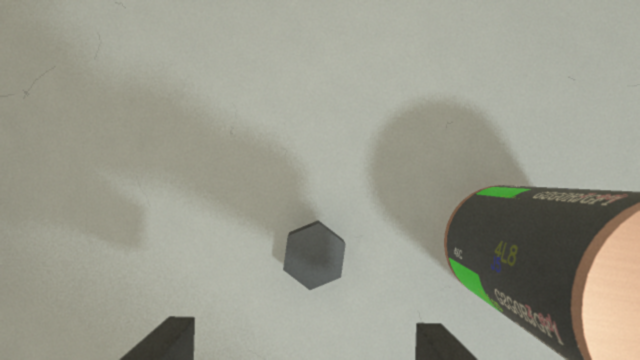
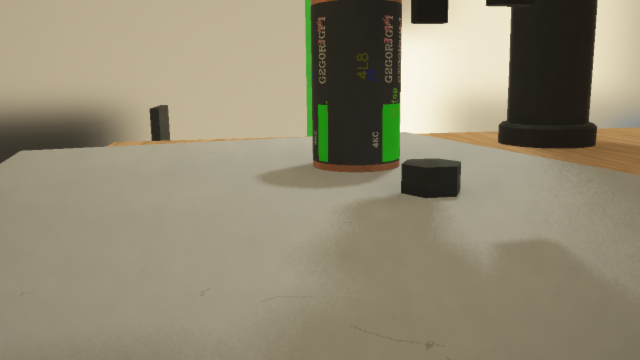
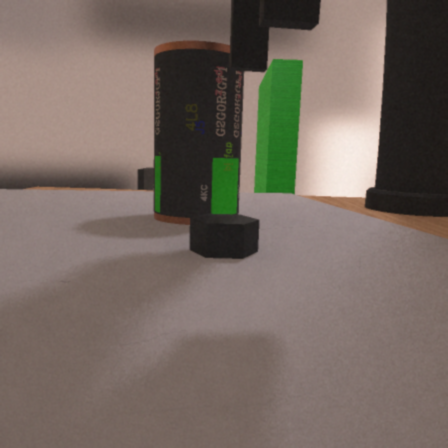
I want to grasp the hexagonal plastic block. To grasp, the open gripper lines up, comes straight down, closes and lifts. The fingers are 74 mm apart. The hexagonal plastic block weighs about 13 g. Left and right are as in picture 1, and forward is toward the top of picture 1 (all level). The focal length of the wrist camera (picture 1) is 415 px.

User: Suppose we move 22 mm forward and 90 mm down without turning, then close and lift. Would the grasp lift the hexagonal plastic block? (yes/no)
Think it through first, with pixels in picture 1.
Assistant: Open fingertips: (241, 240) and (374, 244)
Their height above the table: 8 mm
Way in: clear.
The fingers overlap it by 9 mm from their tips.
Width at the pads: 31 mm
Once gripped, the pads press on it head-on.
Weight: about 13 g
Center of mass: (314, 254), 6 mm horizontally from the middle of where it's gripped
The pads can hold that.
Answer: yes

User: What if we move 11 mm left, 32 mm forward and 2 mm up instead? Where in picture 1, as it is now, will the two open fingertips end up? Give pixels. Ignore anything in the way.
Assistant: (159, 254) and (384, 261)

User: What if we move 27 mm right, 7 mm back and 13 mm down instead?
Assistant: (279, 351) and (480, 356)

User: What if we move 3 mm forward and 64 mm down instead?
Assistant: (231, 287) and (382, 291)

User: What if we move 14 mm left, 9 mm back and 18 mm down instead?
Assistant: (170, 353) and (366, 358)

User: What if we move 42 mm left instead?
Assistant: (67, 349) and (290, 355)

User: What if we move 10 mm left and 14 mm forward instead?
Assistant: (163, 307) and (384, 313)
